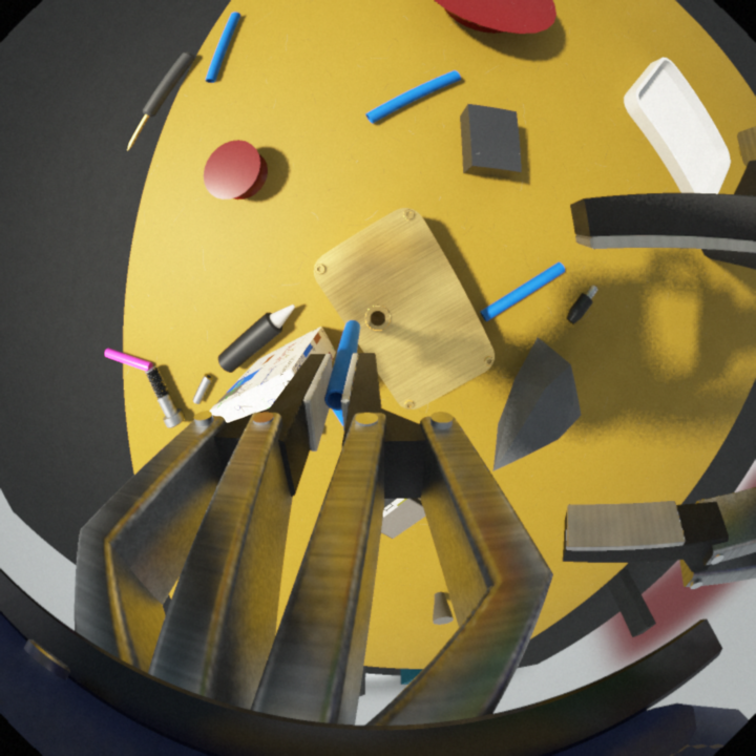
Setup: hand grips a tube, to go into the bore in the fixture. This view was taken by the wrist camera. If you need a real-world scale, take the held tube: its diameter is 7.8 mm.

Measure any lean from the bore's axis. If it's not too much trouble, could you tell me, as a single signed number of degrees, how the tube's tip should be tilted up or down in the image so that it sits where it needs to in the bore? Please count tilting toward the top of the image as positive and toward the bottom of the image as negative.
-6°
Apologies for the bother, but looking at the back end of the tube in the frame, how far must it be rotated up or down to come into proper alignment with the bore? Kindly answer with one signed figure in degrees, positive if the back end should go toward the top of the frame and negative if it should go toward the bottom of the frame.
+6°
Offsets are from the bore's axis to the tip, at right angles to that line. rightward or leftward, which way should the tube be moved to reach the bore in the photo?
rightward
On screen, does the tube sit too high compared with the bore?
No
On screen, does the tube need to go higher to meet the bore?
Yes
